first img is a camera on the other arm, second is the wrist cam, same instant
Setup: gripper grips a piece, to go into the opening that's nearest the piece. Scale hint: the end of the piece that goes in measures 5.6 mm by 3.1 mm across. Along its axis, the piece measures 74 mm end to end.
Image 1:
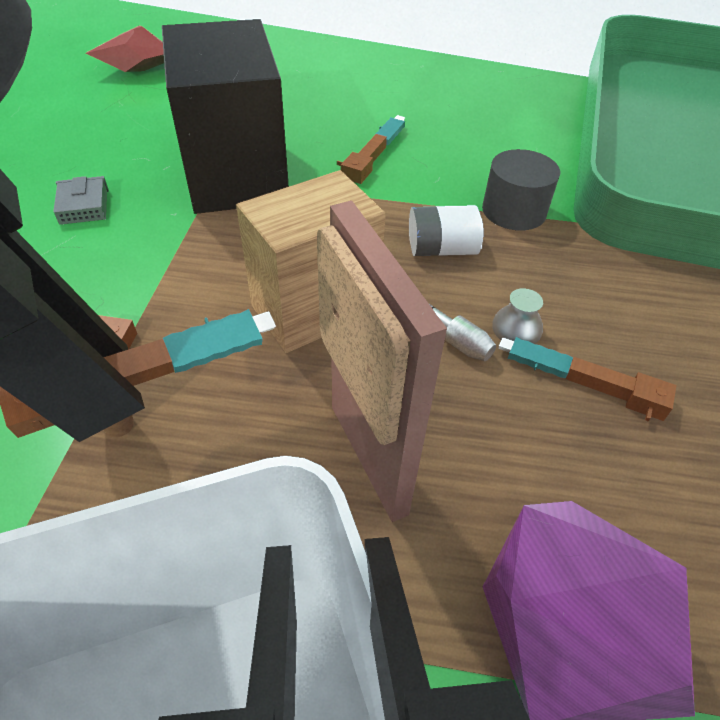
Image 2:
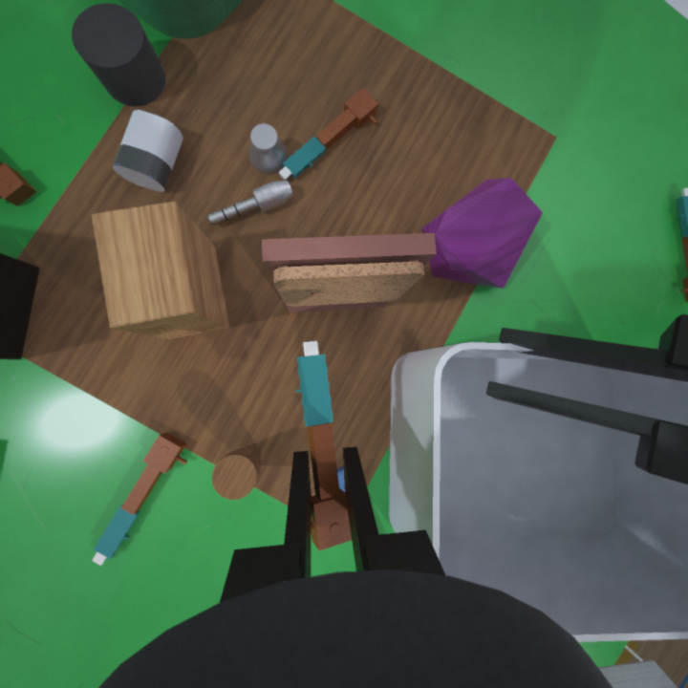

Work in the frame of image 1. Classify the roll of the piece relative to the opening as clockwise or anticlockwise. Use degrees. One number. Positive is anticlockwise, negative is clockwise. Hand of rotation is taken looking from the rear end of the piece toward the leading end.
-17

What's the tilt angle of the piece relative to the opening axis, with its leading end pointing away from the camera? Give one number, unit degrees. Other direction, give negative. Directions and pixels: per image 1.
3

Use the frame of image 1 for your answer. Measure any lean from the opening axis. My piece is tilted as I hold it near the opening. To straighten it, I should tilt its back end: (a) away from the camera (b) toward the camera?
a

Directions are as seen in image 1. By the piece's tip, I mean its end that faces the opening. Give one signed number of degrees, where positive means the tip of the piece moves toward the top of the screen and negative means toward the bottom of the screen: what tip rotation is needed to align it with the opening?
-2

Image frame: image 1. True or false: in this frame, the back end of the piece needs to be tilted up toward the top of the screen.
True

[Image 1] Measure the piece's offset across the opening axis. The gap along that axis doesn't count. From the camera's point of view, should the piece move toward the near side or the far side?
Toward the near side.
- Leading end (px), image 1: [272, 321]
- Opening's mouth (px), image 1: [335, 313]
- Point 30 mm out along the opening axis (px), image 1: [240, 342]
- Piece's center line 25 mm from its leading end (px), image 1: [190, 348]
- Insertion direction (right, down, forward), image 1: [0.91, -0.30, 0.29]
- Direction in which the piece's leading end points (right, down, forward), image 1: [0.88, -0.33, 0.34]
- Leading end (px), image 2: [309, 342]
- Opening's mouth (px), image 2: [316, 293]
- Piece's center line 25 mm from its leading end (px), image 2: [317, 407]
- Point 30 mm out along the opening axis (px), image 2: [321, 370]
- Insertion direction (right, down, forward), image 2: [-0.07, -1.00, 0.07]
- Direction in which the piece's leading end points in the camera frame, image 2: [-0.13, -0.99, 0.08]
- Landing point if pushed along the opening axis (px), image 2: [306, 294]
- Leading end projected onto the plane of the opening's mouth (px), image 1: [330, 303]

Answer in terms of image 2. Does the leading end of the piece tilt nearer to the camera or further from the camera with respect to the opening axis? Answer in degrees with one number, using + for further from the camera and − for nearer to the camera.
1

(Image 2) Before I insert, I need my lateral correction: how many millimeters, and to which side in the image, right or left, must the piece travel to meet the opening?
3.9 mm, right

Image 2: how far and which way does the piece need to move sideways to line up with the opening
3.9 mm right
